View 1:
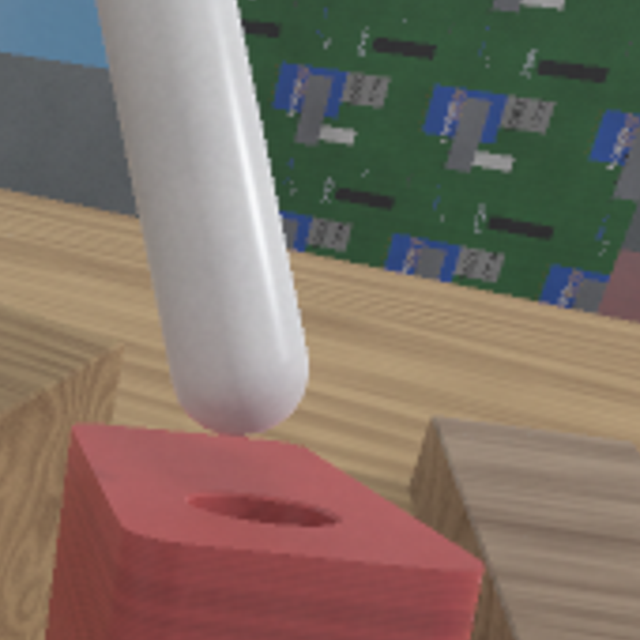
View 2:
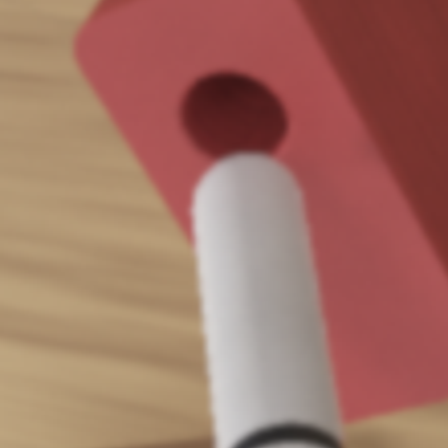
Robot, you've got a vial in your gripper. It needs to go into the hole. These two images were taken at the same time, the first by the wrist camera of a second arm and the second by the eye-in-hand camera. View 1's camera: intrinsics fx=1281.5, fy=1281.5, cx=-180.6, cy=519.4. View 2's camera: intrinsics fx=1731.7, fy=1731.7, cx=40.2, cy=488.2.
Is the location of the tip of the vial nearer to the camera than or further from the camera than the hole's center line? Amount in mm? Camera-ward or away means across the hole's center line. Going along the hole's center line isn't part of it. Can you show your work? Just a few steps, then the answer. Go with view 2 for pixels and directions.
View 2: leading end at [243, 177], hole at [233, 121]
View 1: leading end at [251, 434], hole at [261, 508]
Let g be the gap along the axis, d the offset away from view 2's camera, and s the offset to the right in view 2
s ≈ 4.3 mm
In view 2 it looks 5.6 mm out along the axis: 0.59 g + 0.81 d - 0.01 s = 5.6
In view 1 it looks 7.3 mm out along the axis: 0.98 g + 0.14 d + 0.11 s = 7.3
Solving: g = 6.7 mm, d = 2.1 mm
Answer: further, 2.1 mm

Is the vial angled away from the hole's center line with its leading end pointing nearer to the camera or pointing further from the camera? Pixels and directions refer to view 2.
further

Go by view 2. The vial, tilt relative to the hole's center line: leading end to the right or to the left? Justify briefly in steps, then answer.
Leading end at [243, 177]
30 mm back along its center line: [265, 331]
If it were straight, that would be at [173, 323]
The difference has a component of 85.6 px to the right
At about 8.66 px/mm, that's 85.6 / 8.66 = 9.9 mm
Its back end leans asin(9.9 / 30) = 19° that way, so its leading end points to the left
Answer: left

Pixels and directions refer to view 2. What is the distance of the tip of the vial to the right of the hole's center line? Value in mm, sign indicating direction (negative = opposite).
4.3

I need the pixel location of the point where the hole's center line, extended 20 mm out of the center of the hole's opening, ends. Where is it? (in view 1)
[293, 306]

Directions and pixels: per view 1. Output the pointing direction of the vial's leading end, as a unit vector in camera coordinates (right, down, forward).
[0.20, 0.98, 0.00]

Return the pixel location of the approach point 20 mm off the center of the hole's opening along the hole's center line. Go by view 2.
[188, 211]

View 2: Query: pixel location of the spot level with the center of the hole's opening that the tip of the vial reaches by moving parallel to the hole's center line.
[257, 148]

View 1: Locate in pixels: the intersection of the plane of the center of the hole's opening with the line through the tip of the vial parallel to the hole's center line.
[241, 497]

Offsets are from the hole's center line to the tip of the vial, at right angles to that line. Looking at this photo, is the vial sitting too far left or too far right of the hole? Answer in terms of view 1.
It's sitting too far left.

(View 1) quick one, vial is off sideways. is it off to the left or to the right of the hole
to the left
